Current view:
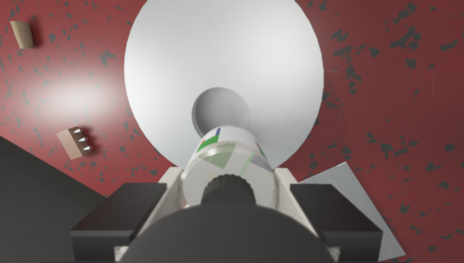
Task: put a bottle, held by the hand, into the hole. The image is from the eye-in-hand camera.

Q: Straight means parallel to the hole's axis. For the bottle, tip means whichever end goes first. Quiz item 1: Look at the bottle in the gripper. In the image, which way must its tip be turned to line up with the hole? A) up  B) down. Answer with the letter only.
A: A

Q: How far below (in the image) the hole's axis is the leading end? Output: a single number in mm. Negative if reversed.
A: 25.0

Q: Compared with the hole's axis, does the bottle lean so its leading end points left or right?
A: Left

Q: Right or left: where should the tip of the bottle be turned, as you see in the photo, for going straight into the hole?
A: right

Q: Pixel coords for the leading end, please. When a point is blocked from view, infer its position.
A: [229, 155]

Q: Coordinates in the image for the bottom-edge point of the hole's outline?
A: [220, 147]

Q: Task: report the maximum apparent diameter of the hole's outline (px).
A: 63 px

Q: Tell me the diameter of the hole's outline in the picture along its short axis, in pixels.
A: 57 px

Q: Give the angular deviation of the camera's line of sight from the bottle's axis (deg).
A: 18°

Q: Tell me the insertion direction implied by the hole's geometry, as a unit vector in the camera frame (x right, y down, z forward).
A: [0.26, -0.31, 0.92]

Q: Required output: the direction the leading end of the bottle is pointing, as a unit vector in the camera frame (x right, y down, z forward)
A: [-0.01, -0.19, 0.98]

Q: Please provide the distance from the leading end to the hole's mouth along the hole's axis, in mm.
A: 17.7 mm

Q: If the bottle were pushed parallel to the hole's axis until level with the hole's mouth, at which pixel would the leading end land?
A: [234, 147]
